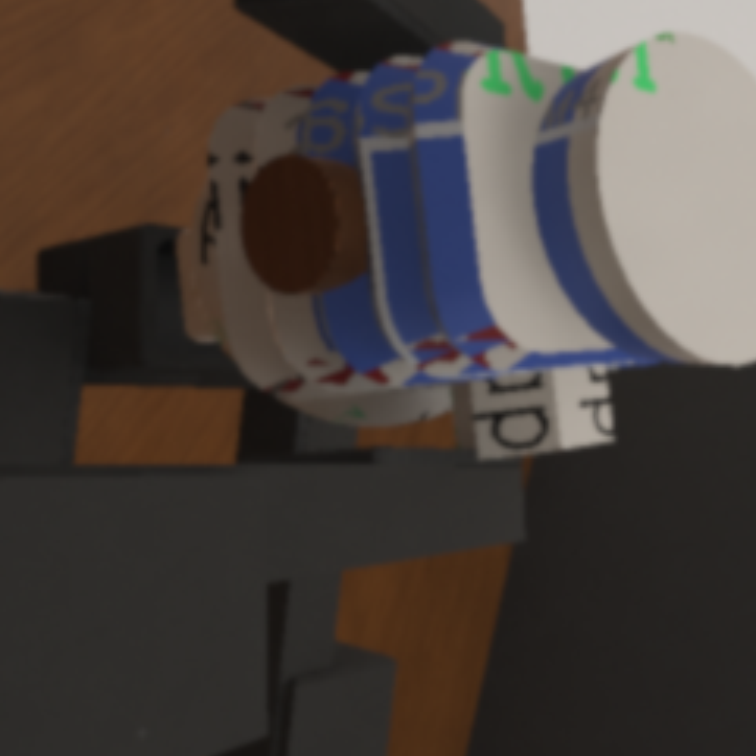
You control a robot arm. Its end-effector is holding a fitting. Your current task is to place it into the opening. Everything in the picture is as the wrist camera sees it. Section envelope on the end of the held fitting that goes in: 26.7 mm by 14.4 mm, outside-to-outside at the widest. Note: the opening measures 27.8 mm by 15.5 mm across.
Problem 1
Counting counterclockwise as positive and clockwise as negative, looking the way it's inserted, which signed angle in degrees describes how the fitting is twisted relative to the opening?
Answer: 6°
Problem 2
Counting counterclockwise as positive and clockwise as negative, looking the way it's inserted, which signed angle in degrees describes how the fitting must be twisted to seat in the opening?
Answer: -6°
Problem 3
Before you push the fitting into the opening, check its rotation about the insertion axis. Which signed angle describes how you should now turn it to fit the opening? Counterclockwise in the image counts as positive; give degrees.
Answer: -6°
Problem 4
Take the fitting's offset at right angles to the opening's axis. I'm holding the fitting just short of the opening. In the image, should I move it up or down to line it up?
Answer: down
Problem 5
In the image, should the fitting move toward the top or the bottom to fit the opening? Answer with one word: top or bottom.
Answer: bottom
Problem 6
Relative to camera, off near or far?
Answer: Near
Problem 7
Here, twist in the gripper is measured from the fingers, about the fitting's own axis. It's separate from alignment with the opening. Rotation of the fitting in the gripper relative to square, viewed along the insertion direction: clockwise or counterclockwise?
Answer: Counterclockwise
